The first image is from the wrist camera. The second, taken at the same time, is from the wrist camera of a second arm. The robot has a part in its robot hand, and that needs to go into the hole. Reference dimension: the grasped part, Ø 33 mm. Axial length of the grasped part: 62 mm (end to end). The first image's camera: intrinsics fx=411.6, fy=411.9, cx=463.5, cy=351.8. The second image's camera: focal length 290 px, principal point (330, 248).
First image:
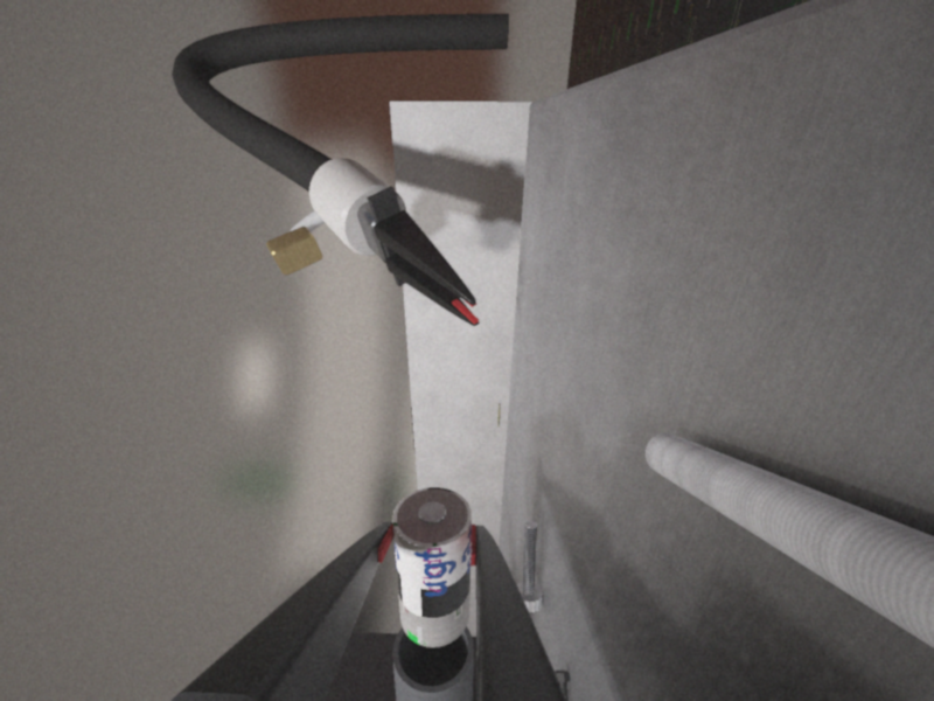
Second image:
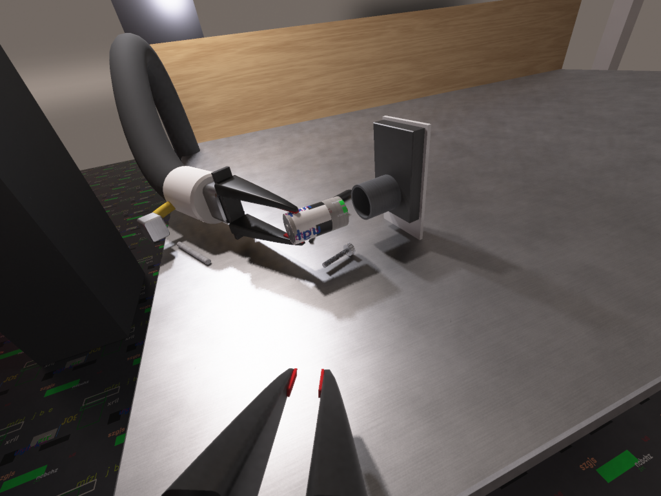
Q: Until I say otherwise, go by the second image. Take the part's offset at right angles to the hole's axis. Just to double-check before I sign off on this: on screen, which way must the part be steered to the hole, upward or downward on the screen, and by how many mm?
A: Upward, 1.2 mm
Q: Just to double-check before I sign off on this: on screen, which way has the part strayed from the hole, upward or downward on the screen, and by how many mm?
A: Downward, 1.2 mm
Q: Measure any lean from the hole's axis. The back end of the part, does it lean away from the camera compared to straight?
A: Yes
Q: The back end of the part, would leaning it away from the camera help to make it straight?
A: No
